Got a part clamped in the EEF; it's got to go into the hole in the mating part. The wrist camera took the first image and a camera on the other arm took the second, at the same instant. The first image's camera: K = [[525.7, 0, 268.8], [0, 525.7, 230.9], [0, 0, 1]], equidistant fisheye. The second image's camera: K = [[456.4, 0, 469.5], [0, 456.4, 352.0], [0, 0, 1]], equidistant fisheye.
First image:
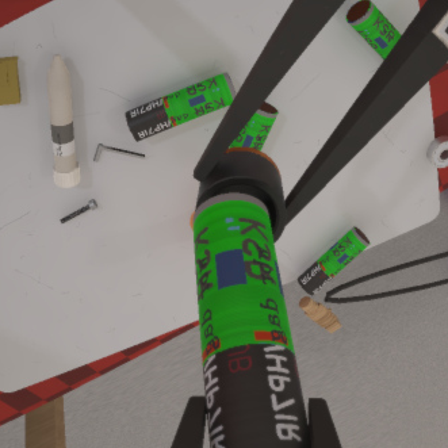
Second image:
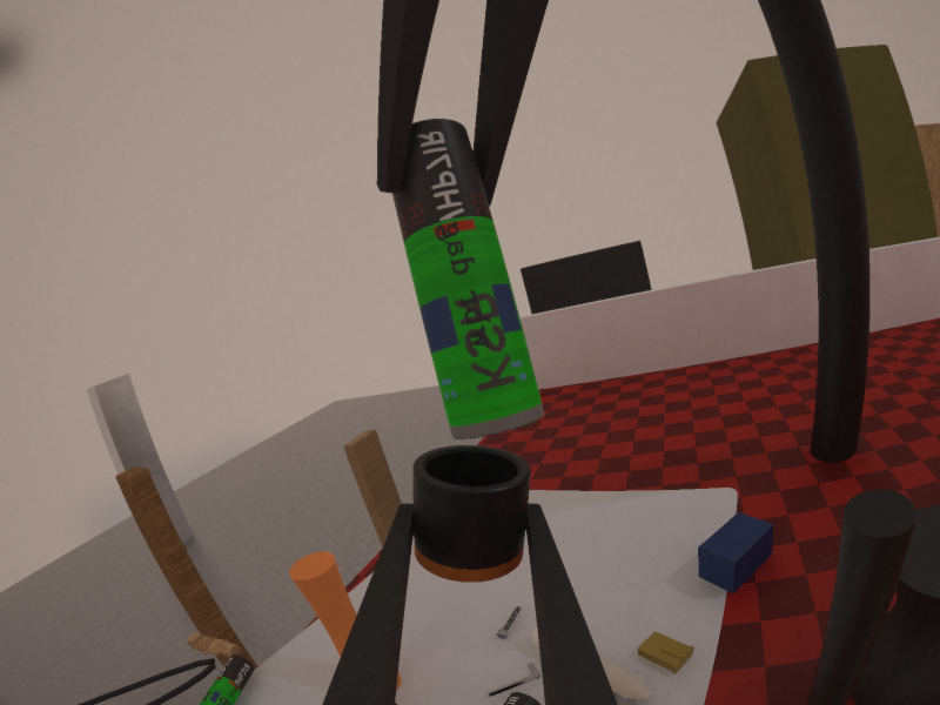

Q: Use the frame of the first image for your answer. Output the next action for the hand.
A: Swing the part's rear end 7° left and 19° towards the camera, pivoting on its leading end. Move the part 2.8 mm right and 5.5 mm away from the camera. Then push it straight in.
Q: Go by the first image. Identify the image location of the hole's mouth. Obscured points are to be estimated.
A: [240, 218]
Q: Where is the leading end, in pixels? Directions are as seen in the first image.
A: [230, 219]
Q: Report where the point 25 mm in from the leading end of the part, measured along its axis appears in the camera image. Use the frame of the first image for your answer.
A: [240, 294]
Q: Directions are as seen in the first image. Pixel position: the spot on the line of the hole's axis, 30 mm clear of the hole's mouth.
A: [239, 276]
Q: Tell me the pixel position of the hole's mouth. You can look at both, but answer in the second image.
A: [472, 465]
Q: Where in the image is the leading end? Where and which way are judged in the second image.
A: [498, 426]
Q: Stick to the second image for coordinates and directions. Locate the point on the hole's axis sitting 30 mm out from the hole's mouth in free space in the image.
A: [476, 337]
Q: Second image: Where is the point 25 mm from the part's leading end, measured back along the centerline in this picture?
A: [470, 317]
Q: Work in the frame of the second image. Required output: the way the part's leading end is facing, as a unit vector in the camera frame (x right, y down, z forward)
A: [0.25, 0.97, -0.04]
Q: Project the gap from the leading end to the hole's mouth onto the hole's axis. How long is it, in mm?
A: 10.6 mm
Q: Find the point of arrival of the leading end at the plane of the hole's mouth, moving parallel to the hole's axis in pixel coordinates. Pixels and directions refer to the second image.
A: [496, 470]
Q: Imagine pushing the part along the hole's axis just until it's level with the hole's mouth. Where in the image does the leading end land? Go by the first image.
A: [231, 201]
